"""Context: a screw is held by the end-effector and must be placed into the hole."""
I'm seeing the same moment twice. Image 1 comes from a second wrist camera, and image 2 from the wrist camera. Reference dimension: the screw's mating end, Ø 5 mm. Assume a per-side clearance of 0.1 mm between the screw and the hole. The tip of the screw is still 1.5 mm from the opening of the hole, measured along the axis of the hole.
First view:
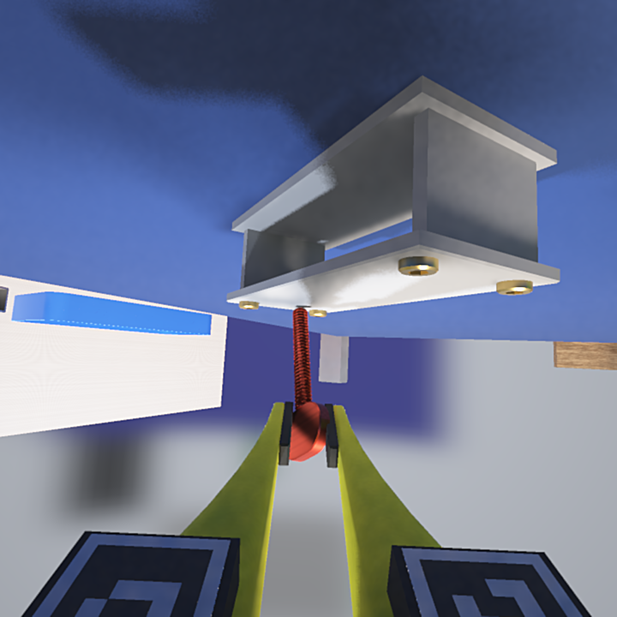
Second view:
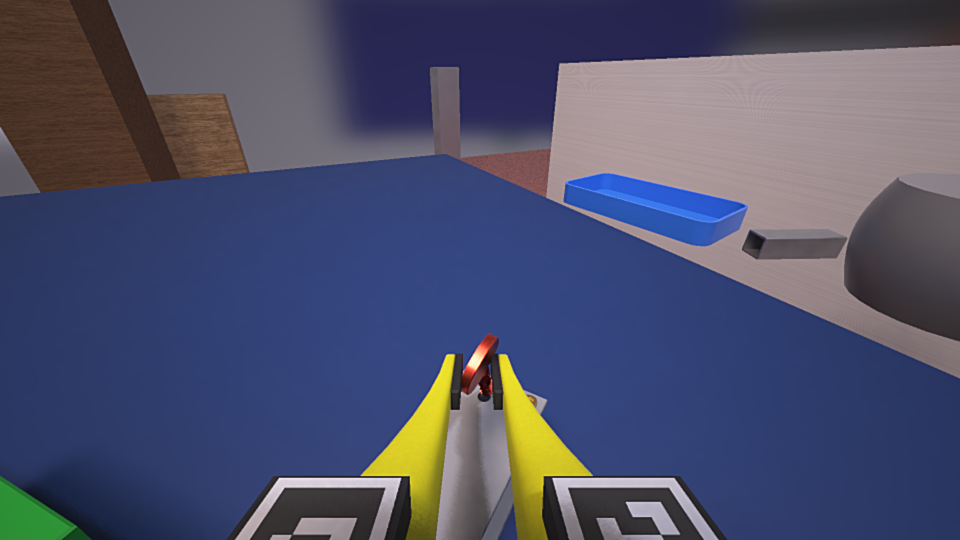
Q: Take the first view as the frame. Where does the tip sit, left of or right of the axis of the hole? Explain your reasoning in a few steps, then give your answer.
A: Tip at (300, 311), hole at (303, 306)
Gap along the axis ≈ 1.5 mm
Pushed straight in, it lands at (300, 307)
Its miss has a component of 3.4 px left
Scale that way ≈ 3.09 px/mm
Offset = 3.4 / 3.09 = 1.1 mm
Answer: Left
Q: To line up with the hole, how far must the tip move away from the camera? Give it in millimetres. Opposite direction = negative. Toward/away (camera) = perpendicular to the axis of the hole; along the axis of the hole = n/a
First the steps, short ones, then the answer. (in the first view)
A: The first view: tip at (300, 311), hole at (303, 306)
The second view: tip at (486, 390), hole at (484, 396)
Let g be the gap along the axis, d the offset away from the first view's camera, and s the offset to the right in the first view
s ≈ -1.1 mm
In the first view it looks 1.7 mm out along the axis: 0.99 g + 0.13 d = 1.7
In the second view it looks 2.3 mm out along the axis: 0.66 g + 0.75 d - 0.02 s = 2.3
Solving: g = 1.5 mm, d = 1.7 mm
Answer: -1.7
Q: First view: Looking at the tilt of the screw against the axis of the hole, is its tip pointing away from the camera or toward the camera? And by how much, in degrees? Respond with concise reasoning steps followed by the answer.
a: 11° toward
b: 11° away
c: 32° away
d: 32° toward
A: If it were straight, the screw would be seen about 84° from end-on
It's seen about 52° from end-on
Its rear end leans 84 - 52 = 32° toward the camera, so its tip points away from the camera
Answer: c
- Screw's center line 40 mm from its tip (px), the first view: (304, 432)
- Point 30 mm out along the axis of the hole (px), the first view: (298, 401)
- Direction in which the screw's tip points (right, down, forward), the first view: [-0.04, -0.79, 0.62]
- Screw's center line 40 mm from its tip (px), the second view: (479, 363)
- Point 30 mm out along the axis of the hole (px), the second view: (484, 336)
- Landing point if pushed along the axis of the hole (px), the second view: (486, 393)
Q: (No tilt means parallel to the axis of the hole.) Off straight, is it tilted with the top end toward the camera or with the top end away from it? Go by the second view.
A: Top toward
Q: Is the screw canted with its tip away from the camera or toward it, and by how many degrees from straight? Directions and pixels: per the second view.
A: Tip away from the camera, 31°
